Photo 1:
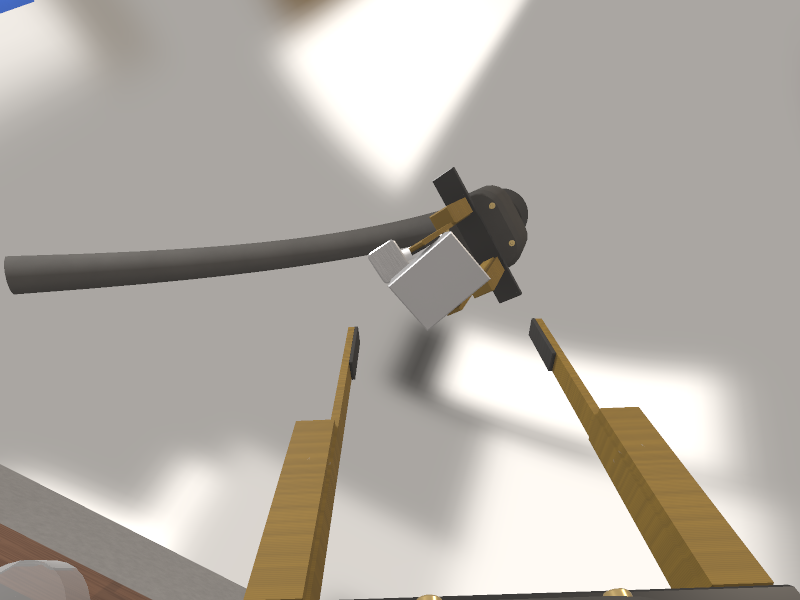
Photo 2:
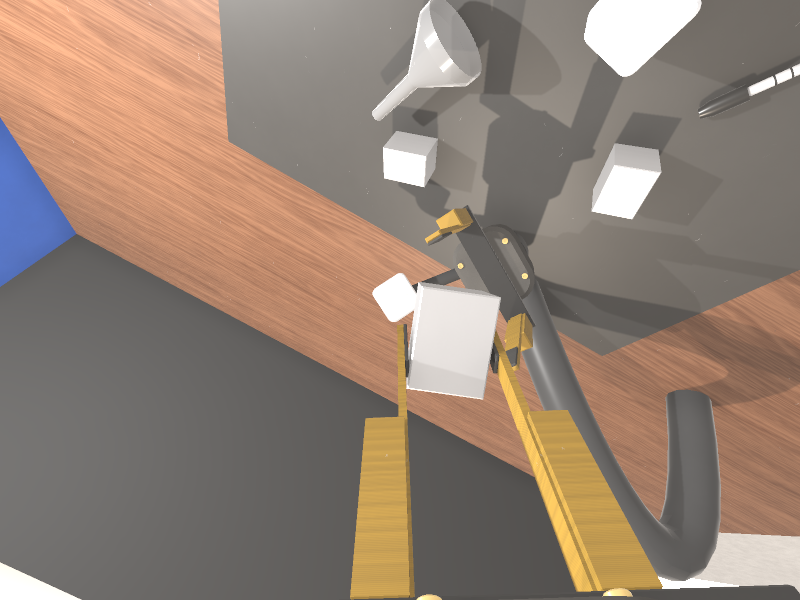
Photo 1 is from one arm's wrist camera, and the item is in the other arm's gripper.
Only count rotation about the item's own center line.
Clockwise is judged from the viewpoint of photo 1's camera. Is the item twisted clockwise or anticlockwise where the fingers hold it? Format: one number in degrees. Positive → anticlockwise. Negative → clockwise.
10.8
